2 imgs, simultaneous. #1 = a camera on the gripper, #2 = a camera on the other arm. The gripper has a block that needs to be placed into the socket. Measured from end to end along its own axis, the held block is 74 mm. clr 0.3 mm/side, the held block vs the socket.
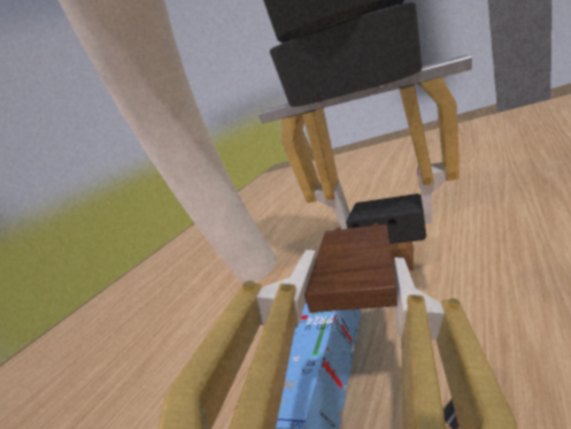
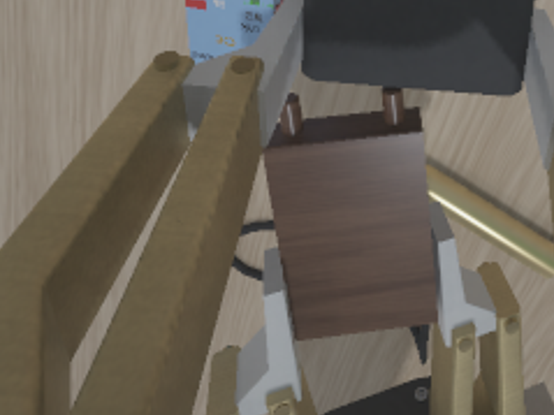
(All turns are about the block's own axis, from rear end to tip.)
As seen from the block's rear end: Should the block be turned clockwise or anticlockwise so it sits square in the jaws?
Clockwise
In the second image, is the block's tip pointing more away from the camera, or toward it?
Toward
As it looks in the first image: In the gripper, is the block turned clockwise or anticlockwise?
Anticlockwise
